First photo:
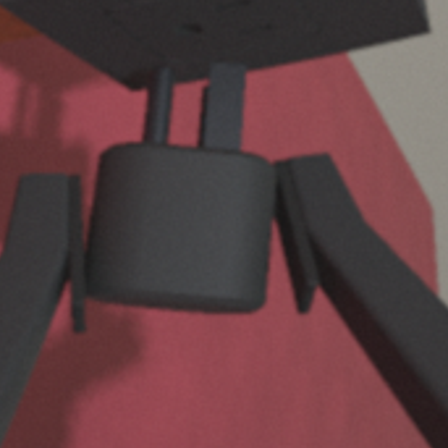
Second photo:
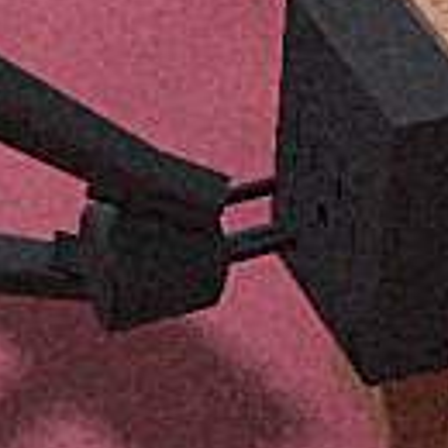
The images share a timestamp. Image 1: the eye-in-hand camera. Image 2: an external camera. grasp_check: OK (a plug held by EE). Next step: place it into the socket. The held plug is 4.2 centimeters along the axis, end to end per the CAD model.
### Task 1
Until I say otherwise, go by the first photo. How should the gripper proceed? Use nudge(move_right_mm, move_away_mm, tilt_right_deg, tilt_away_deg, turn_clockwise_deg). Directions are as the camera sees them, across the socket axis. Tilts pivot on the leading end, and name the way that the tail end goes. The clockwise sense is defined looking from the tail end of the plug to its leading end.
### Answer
nudge(4.2, -1.8, 6, 1, -29)
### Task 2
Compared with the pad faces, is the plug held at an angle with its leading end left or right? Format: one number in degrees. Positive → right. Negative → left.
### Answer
10
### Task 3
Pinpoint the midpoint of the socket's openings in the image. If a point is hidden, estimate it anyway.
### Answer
(217, 23)
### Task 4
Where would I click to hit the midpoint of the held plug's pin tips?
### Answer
(195, 73)
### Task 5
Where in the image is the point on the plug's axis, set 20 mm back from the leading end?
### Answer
(185, 180)
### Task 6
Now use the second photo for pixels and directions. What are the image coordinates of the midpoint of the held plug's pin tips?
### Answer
(284, 220)
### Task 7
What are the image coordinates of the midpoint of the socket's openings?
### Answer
(324, 194)
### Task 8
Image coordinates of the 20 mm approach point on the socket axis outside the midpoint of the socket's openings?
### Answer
(235, 214)
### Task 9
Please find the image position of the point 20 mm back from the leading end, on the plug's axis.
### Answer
(194, 244)
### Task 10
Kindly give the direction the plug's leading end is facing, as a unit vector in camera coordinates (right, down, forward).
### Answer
[0.96, -0.27, 0.10]
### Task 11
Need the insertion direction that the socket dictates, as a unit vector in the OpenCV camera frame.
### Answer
[0.95, -0.24, 0.20]
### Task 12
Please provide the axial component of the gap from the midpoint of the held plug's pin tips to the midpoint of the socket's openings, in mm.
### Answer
8.8 mm
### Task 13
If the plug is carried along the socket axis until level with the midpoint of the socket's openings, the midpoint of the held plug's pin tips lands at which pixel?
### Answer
(322, 211)
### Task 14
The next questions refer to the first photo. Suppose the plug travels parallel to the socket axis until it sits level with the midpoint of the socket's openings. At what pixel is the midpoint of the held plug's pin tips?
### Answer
(194, 28)
